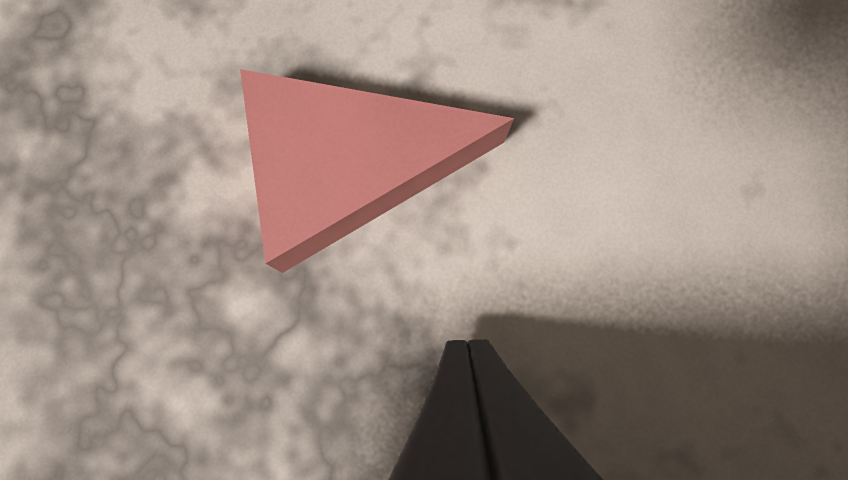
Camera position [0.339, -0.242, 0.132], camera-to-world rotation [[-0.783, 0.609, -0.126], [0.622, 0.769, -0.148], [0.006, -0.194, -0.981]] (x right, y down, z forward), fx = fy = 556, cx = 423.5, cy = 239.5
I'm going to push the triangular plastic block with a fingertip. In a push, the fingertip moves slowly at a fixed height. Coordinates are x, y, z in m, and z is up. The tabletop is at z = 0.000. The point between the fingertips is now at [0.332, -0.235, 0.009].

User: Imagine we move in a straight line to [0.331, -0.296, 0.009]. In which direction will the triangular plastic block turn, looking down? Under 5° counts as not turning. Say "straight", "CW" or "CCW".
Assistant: CW
